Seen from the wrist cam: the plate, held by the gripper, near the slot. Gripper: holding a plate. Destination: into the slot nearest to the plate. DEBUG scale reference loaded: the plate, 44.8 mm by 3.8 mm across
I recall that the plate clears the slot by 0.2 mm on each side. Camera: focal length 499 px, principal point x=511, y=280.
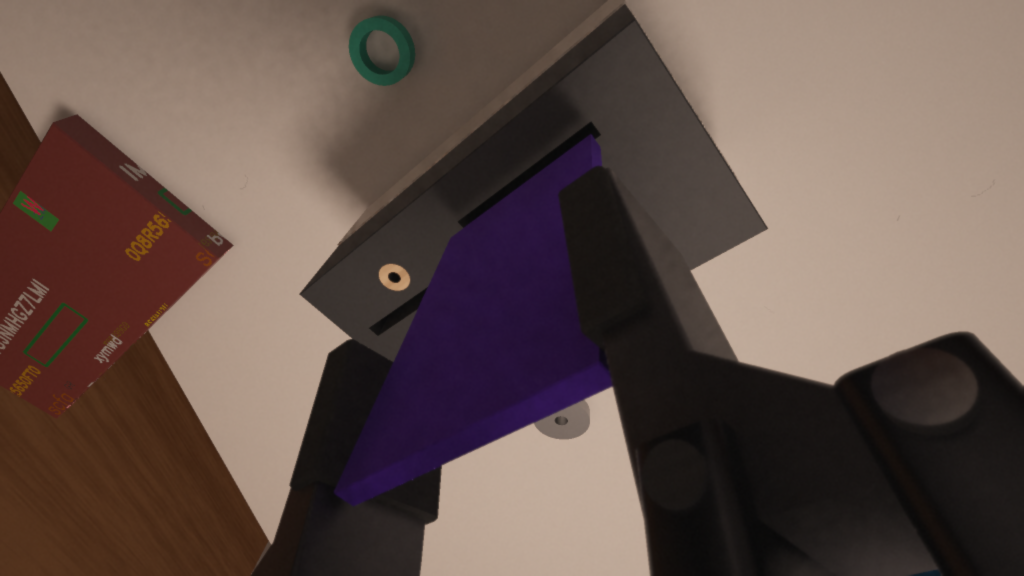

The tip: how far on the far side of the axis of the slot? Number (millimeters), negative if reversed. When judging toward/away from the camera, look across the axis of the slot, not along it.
-0.1
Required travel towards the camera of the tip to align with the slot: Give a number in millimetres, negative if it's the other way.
-0.1
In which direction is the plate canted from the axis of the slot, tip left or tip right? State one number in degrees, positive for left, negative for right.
-0.1
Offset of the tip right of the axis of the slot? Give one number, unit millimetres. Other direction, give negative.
-0.2
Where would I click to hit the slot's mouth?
x=524, y=181
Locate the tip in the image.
x=520, y=195
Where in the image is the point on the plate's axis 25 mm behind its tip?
x=507, y=245
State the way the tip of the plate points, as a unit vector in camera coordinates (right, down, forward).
[0.12, -0.55, 0.82]
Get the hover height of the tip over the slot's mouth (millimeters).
9.2
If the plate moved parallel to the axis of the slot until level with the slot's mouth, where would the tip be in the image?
x=523, y=180
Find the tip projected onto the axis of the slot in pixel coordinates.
x=520, y=195
